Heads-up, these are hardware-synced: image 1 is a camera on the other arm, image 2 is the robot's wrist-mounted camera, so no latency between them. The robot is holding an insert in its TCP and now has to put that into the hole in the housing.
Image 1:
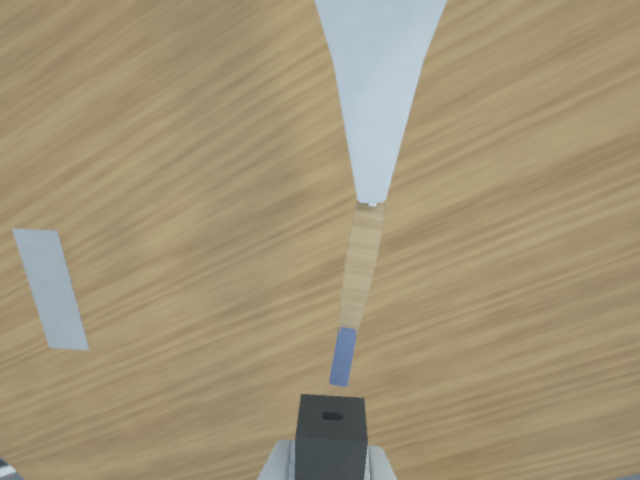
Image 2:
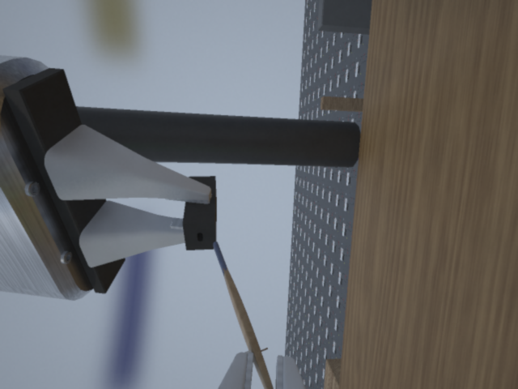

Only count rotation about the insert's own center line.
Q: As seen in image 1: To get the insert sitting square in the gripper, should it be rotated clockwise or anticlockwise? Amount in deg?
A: Anticlockwise, 3°
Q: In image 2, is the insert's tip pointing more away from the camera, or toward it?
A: Away
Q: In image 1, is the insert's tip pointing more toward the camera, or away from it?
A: Away
